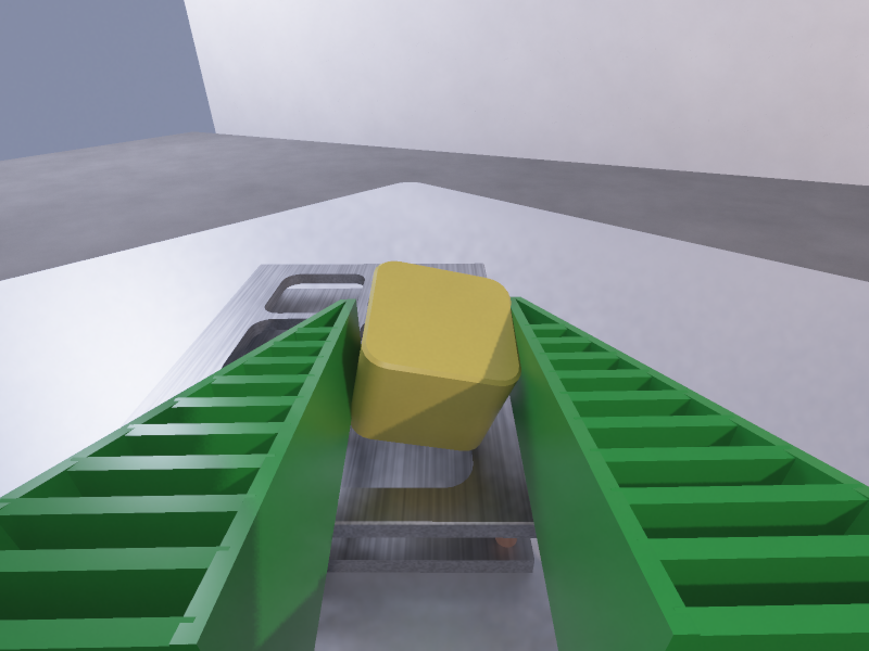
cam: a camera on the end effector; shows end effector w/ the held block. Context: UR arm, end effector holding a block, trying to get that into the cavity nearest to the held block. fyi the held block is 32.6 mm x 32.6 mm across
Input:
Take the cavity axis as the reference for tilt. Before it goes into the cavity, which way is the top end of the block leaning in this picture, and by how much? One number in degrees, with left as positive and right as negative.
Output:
-12°
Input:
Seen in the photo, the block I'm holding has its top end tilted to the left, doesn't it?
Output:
No
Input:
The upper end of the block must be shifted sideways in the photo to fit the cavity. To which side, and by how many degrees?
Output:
Left, 12°
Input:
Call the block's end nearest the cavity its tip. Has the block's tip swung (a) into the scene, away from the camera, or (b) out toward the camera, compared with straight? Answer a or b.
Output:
a
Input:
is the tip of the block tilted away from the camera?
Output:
yes
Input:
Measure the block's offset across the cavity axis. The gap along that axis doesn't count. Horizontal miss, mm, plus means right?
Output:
5.2 mm
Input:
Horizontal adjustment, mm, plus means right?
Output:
-5.2 mm
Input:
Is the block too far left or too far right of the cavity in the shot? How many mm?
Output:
Right, 5.2 mm
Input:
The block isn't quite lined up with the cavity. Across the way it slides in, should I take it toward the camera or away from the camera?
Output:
toward
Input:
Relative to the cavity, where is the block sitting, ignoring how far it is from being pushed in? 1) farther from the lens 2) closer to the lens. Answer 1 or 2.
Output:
1
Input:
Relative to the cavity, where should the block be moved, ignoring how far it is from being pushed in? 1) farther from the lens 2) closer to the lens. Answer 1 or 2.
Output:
2
